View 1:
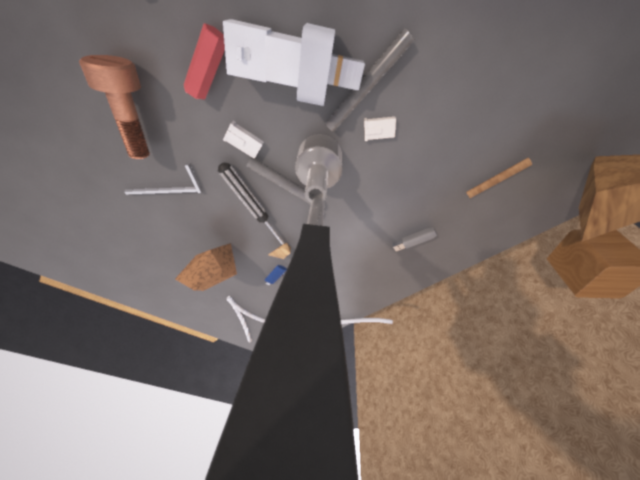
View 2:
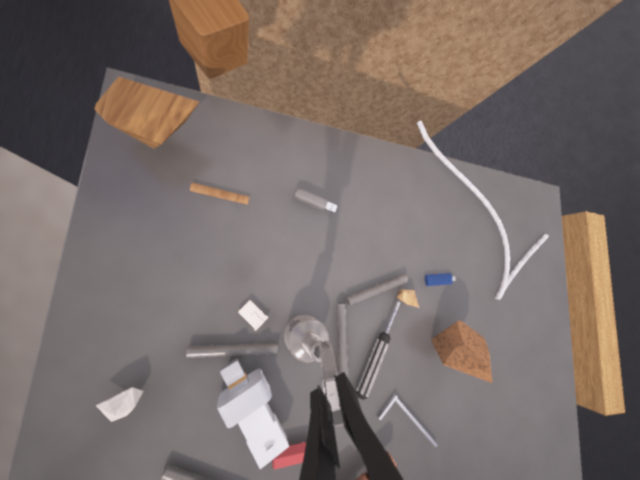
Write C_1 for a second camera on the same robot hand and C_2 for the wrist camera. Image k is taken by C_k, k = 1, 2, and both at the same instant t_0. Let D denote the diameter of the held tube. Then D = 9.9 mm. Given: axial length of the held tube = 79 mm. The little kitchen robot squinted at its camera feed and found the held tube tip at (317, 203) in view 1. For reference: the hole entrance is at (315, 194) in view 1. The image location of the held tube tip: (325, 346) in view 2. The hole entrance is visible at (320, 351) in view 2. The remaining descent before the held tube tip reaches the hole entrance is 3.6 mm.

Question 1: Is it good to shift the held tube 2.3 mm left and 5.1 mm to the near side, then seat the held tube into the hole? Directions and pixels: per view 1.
No. Tilt the held tube's rear end 16 degrees to the far side, pivoting on its leading end. Then make that move, and slide it straight in.
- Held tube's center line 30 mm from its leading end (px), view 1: (315, 220)
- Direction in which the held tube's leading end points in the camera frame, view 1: [0.01, -0.46, 0.89]
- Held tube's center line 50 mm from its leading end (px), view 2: (331, 382)
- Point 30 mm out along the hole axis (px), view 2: (332, 363)
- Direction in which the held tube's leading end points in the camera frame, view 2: [-0.09, -0.01, 1.00]
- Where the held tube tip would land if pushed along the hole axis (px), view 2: (324, 345)
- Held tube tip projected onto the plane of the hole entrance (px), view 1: (318, 200)
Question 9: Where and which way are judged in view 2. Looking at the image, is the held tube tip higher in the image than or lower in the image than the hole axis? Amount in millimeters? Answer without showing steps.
Higher, 4.6 mm
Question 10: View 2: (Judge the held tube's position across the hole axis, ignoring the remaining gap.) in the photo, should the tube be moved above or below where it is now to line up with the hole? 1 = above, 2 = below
2
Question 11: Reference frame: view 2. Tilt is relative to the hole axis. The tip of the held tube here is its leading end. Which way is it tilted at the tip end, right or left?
right
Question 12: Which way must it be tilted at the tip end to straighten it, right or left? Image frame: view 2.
left
